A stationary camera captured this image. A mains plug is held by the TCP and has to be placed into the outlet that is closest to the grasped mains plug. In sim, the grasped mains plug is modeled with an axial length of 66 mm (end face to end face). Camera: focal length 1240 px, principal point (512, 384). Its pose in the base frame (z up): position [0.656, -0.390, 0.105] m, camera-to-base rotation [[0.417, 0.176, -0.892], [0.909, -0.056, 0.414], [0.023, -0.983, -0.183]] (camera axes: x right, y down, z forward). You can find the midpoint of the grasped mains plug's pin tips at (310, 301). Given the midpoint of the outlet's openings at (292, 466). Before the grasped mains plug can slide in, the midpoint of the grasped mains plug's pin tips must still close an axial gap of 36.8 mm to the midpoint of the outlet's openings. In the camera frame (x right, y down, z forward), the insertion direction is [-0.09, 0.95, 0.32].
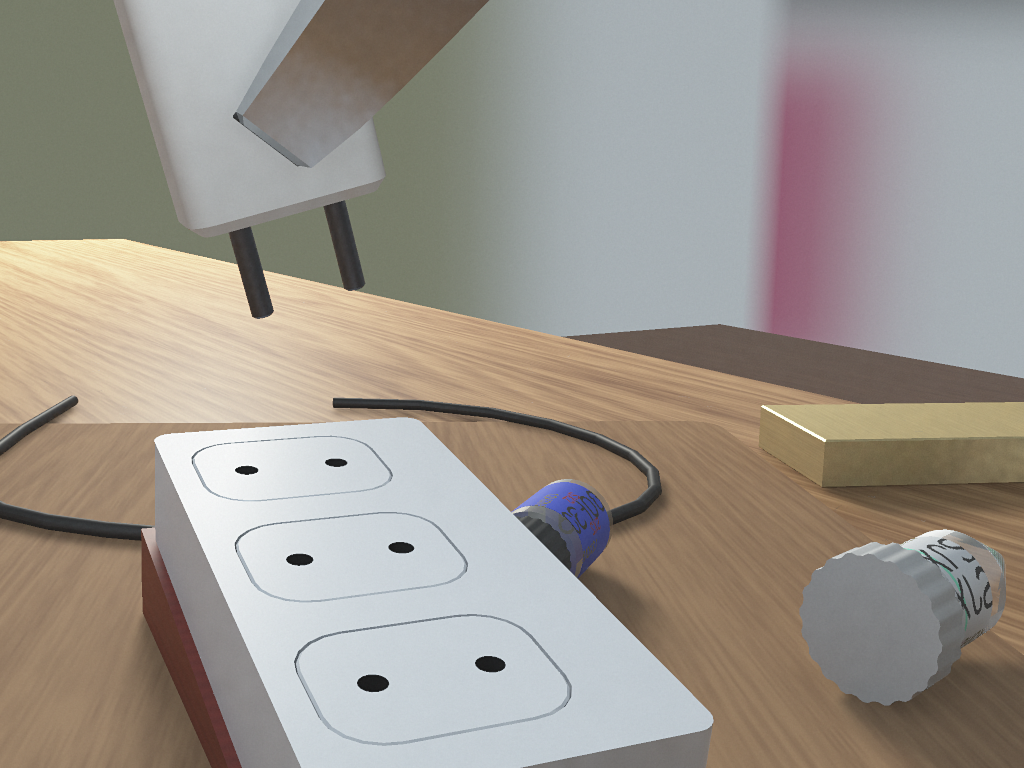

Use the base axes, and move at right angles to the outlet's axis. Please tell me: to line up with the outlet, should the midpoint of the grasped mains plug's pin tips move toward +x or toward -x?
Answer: -x

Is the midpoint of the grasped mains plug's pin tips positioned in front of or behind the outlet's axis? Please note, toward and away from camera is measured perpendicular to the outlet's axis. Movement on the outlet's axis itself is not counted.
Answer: In front

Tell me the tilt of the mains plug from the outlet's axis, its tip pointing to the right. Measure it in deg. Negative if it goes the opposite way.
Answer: 16

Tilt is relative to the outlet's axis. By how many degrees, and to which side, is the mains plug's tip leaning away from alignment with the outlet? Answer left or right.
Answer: 16 degrees, right

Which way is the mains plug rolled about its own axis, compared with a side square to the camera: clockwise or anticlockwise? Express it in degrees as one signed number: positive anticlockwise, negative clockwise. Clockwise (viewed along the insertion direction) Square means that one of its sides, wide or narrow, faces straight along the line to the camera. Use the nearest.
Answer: 12

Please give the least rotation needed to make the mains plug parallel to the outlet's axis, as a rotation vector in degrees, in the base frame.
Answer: [-15, 4, 2]

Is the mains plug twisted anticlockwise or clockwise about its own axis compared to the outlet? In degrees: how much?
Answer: 0 degrees

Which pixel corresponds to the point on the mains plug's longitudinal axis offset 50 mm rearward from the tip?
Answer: (242, 43)

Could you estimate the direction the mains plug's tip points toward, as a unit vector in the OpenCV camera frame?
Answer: [0.19, 0.92, 0.35]

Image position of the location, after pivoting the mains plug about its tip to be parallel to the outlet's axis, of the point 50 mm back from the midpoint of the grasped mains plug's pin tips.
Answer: (319, 38)

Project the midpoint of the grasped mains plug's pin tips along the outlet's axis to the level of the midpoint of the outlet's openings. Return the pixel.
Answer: (303, 474)
